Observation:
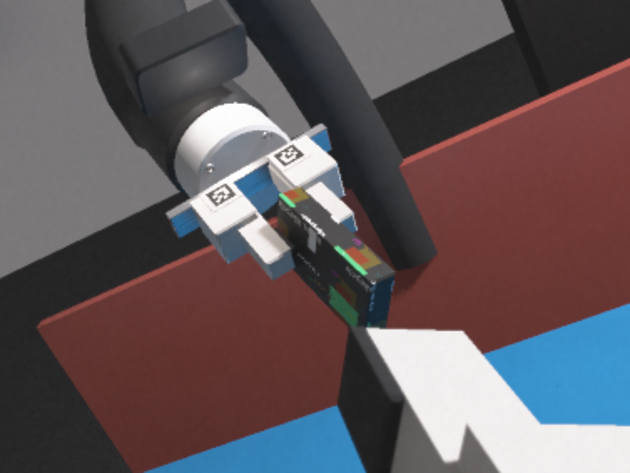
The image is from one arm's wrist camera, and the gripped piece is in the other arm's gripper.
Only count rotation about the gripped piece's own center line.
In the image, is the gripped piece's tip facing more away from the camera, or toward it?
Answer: toward

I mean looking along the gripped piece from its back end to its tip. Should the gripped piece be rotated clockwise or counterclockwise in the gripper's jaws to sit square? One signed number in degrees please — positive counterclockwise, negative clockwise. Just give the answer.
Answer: -16
